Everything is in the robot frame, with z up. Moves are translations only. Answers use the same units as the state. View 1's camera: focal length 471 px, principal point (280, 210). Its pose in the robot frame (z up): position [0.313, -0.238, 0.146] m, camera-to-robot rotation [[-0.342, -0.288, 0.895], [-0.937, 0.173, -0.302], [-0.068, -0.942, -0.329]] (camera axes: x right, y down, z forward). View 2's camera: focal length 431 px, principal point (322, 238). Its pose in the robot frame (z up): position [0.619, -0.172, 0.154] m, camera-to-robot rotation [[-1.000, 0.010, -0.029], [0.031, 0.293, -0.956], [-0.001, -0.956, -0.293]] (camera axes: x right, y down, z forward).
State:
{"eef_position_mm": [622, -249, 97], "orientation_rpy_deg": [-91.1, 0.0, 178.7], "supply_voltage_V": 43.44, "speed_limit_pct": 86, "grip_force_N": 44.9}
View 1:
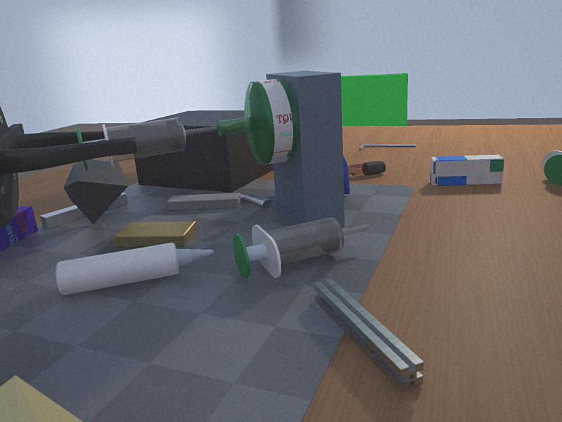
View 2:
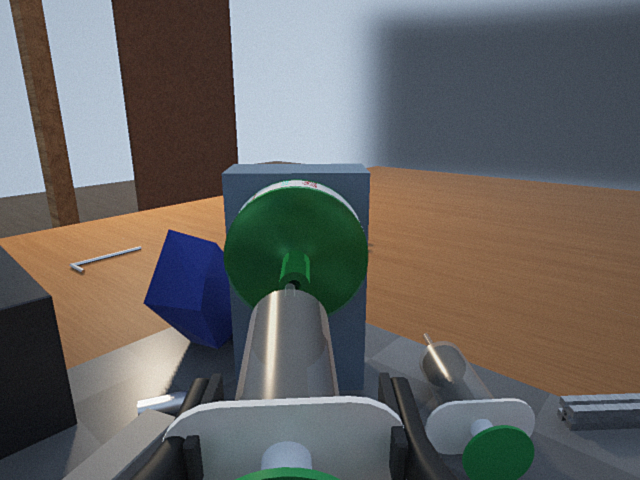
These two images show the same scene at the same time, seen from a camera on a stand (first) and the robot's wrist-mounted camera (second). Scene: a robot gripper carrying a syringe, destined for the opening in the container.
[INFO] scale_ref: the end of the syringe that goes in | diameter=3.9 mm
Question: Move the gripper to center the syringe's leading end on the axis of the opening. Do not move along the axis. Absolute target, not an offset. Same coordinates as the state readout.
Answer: [621, -249, 97]
